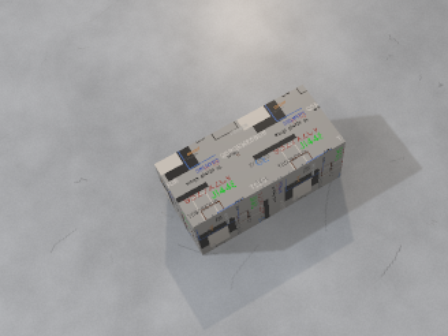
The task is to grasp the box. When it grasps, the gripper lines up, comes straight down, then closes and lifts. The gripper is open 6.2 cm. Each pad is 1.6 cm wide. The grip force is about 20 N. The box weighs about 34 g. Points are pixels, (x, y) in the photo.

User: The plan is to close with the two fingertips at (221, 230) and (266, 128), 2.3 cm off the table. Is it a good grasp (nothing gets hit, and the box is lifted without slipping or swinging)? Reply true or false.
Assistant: false
